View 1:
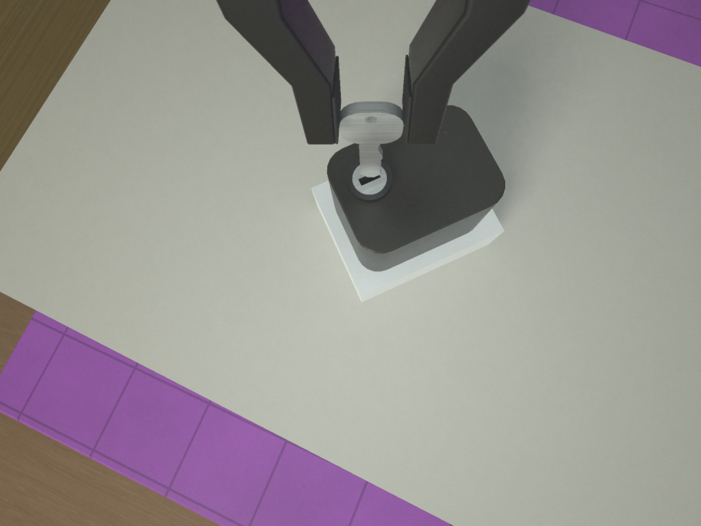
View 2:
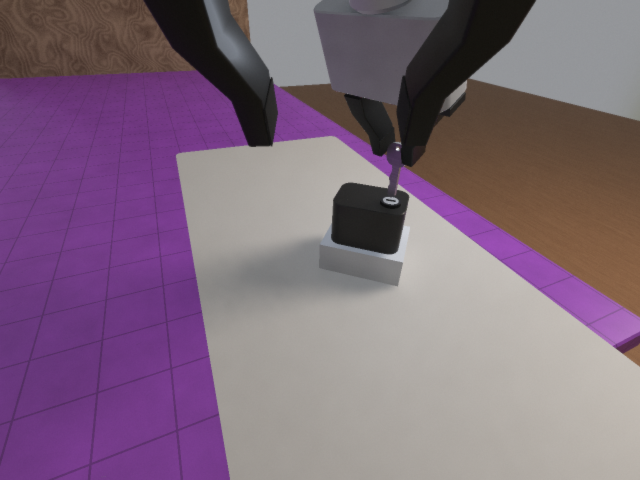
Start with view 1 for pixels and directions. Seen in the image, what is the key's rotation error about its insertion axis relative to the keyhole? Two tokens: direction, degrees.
clockwise 25

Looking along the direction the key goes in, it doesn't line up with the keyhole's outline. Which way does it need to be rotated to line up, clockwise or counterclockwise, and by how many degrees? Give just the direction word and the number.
counterclockwise 25

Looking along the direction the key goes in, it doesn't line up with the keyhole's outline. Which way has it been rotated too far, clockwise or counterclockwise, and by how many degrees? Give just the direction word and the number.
clockwise 25
